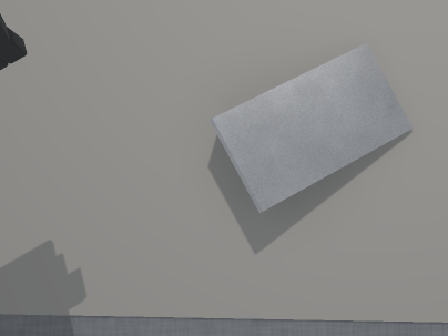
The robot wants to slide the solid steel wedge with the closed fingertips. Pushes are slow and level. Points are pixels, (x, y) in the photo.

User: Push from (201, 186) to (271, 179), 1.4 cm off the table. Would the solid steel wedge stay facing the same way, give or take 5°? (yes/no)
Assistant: no
